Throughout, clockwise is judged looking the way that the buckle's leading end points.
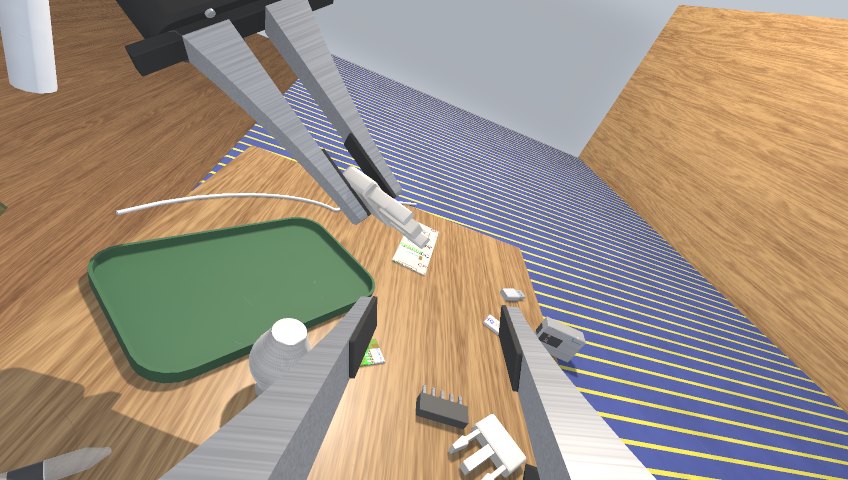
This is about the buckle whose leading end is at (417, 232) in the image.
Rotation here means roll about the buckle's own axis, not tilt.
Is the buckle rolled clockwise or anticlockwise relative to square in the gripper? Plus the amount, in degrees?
Clockwise, 18°
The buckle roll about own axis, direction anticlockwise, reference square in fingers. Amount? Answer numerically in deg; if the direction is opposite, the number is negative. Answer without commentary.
-18
